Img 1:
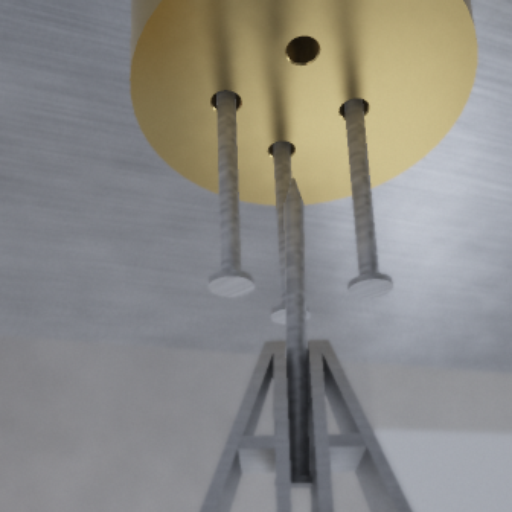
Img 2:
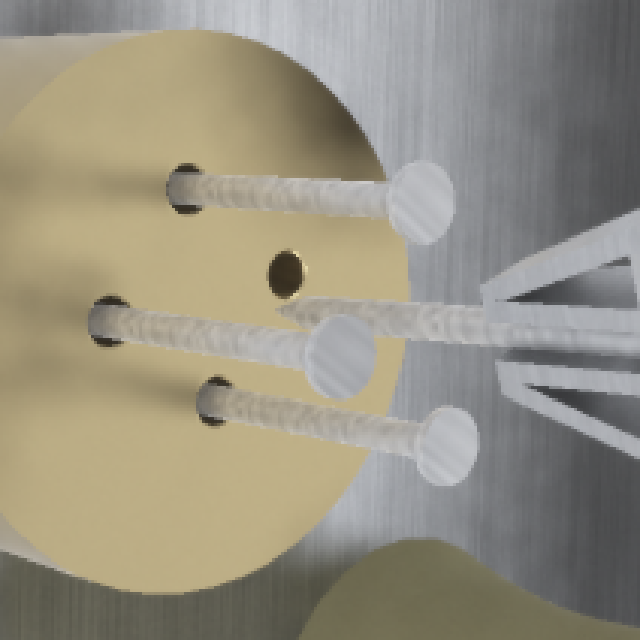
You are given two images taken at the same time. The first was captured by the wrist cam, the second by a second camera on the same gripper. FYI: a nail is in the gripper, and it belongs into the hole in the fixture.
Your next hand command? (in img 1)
Tilt the nail's tail end 2° right, pivoting on its leading end. Shift the nail 0.0026 m right and 0.0116 m to the near side. Then guide it straight in.
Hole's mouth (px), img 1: (302, 51)
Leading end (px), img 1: (293, 178)
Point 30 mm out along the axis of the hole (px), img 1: (315, 235)
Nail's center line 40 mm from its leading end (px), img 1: (297, 421)
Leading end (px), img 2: (276, 310)
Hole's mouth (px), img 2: (287, 274)
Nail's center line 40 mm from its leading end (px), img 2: (612, 336)
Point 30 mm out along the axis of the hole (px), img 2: (502, 297)
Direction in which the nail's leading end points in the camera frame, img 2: [-0.75, -0.05, 0.66]
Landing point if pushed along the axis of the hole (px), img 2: (192, 299)
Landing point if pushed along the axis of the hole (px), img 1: (289, 112)
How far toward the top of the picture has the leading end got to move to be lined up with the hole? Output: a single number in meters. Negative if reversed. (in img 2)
0.0035
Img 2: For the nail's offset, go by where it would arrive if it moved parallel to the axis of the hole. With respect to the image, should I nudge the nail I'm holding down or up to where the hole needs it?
up
